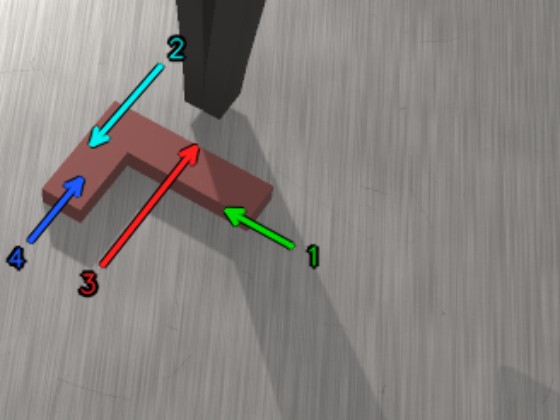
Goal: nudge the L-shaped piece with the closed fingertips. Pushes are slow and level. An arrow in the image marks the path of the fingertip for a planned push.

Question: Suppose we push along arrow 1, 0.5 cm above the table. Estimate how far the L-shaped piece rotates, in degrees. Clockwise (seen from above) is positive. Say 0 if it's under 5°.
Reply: 0
